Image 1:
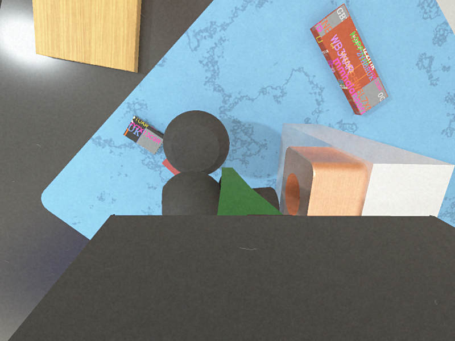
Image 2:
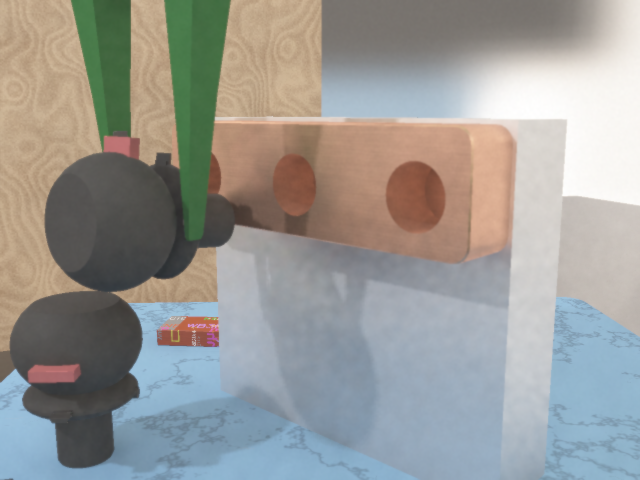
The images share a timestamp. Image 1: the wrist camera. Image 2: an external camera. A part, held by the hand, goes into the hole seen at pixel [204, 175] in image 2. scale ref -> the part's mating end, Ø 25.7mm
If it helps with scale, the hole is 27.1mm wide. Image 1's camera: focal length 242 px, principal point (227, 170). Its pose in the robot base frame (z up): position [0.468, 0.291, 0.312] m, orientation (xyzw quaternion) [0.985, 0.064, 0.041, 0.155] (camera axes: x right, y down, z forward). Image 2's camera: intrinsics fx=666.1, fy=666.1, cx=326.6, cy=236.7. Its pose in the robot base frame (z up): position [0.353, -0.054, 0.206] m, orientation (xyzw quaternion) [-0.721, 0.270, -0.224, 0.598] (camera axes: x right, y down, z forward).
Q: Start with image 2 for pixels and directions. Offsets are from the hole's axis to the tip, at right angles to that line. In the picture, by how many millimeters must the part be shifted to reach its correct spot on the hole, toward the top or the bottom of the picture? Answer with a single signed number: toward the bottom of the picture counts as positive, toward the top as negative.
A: -22.5 mm
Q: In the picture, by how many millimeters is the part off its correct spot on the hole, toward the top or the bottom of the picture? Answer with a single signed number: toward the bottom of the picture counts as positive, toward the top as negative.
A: +22.5 mm
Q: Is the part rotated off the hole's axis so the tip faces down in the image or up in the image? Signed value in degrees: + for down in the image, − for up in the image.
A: 6
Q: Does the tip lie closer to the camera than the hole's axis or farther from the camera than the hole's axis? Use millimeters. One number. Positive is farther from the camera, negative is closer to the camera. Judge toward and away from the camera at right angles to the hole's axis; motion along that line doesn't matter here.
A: -13.3
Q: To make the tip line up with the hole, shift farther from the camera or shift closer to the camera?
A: farther
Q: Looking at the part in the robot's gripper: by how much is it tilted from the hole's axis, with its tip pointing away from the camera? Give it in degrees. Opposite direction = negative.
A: 4
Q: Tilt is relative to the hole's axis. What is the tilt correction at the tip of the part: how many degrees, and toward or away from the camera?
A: 4° toward the camera
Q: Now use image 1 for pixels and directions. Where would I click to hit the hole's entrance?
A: (291, 194)
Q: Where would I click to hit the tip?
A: (273, 204)
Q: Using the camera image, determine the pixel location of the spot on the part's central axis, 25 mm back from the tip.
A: (239, 207)
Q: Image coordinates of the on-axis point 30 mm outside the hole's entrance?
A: (244, 194)
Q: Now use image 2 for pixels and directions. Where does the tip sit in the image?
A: (217, 220)
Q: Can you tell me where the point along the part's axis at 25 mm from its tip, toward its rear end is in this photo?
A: (175, 221)
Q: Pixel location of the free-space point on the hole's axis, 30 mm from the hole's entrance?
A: (151, 179)
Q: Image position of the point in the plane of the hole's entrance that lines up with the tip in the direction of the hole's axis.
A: (226, 219)
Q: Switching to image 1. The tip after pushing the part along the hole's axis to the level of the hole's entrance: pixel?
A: (280, 204)
